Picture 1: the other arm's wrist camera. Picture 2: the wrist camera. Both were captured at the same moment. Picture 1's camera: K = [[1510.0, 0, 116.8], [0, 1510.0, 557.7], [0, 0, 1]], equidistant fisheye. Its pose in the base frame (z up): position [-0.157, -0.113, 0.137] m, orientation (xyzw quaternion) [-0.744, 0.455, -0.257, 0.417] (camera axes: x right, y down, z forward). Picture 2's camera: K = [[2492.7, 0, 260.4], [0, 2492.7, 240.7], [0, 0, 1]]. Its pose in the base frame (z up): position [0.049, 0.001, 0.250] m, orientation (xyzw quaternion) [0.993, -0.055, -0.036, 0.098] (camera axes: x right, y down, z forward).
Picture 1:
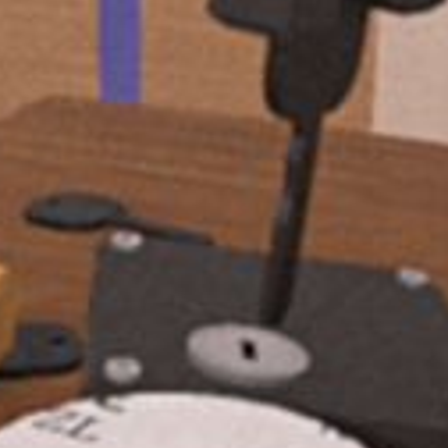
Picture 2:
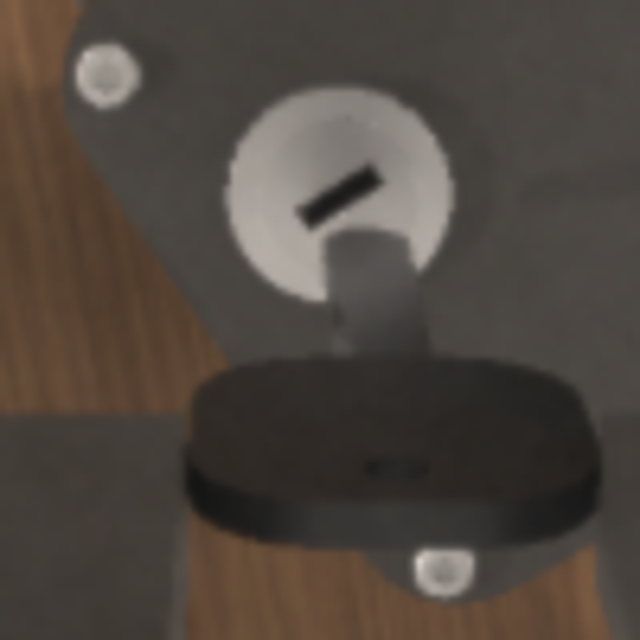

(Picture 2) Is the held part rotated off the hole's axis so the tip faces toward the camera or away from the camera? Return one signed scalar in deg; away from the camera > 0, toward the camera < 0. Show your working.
If it were straight, the held part would be seen about 17° from end-on
It's seen about 17° from end-on
Its tail end leans 17 - 17 = 0°
Answer: 0

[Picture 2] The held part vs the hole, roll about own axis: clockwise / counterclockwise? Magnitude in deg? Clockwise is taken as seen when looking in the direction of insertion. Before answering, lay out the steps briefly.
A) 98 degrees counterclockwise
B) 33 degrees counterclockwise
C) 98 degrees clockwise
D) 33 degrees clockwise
Across its tip, its midline runs from (348, 238) to (375, 238)
Matched to the hole, that would run from (350, 245) to (373, 231)
So it's rolled about 33° clockwise
Answer: D

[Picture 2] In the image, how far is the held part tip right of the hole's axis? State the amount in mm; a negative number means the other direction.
1.4

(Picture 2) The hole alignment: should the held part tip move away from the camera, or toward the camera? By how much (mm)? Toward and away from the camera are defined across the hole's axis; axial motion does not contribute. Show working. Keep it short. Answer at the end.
Picture 2: tip at (362, 238), hole at (339, 197)
Picture 1: tip at (271, 325), hole at (248, 350)
Let g be the gap along the axis, d the offset away from picture 2's camera, and s the offset to the right in picture 2
s ≈ 1.4 mm
In picture 2 it looks 3.6 mm out along the axis: 0.27 g + 0.96 d - 0.01 s = 3.6
In picture 1 it looks 4.3 mm out along the axis: 0.92 g - 0.12 d + 0.37 s = 4.3
Solving: g = 4.4 mm, d = 2.5 mm
Answer: Toward, 2.5 mm
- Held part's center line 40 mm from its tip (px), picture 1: (314, 69)
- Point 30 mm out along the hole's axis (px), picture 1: (279, 162)
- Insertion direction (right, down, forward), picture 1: [-0.11, 0.85, 0.52]
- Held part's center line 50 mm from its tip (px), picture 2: (393, 470)
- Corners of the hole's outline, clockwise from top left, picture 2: (293, 209), (370, 161), (386, 184), (308, 232)
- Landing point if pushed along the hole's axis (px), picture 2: (360, 223)
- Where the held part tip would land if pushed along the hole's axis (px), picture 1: (266, 352)

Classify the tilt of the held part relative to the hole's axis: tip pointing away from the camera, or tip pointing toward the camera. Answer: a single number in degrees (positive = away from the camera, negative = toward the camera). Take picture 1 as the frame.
0
